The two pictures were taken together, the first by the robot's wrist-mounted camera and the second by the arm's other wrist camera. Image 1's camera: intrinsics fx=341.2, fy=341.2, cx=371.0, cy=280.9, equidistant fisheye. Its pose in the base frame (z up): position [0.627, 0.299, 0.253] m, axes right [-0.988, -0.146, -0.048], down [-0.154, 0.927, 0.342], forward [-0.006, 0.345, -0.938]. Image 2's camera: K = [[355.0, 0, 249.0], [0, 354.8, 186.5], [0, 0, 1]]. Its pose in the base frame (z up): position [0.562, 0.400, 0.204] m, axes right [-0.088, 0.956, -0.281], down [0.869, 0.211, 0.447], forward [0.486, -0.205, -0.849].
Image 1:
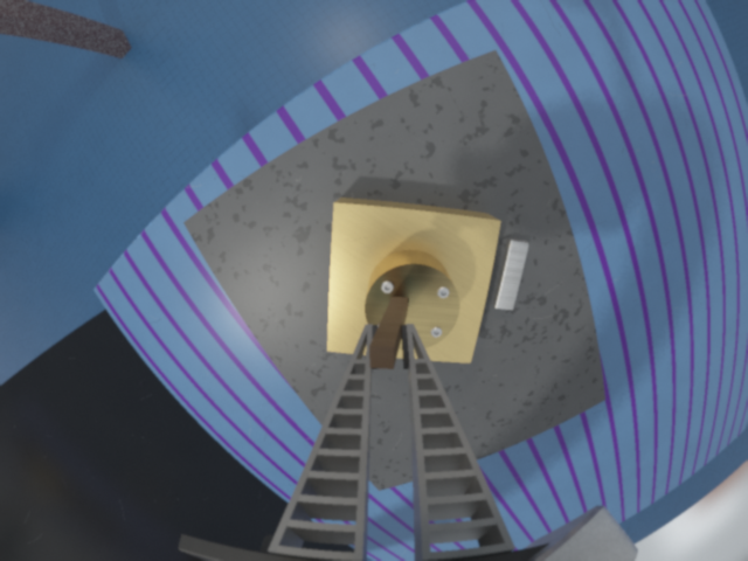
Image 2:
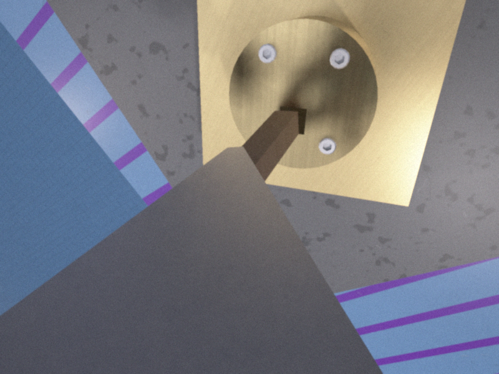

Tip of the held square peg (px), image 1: (399, 304)
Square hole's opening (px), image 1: (399, 305)
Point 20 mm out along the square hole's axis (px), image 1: (400, 320)
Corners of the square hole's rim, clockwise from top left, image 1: (391, 296), (409, 298), (407, 314), (389, 312)
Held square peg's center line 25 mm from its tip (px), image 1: (395, 317)
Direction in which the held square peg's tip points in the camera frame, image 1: [0.17, -0.20, 0.96]
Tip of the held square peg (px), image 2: (286, 122)
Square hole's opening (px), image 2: (292, 120)
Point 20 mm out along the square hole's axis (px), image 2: (282, 136)
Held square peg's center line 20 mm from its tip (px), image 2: (268, 144)
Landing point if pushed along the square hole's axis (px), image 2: (288, 120)
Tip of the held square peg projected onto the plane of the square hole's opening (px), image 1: (399, 302)

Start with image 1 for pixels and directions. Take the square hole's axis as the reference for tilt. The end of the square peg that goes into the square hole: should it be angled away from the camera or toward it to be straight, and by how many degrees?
Toward the camera, 9°

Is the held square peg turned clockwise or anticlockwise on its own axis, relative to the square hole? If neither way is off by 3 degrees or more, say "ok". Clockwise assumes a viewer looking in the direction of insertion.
Anticlockwise

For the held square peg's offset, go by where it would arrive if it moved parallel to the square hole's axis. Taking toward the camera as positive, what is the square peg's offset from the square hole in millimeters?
2 mm

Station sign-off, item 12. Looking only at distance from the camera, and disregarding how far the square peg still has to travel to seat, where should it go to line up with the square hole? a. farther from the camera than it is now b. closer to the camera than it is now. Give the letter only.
a

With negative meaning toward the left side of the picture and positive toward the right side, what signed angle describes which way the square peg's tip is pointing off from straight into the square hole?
+6°

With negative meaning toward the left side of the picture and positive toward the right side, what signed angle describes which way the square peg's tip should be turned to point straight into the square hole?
-6°
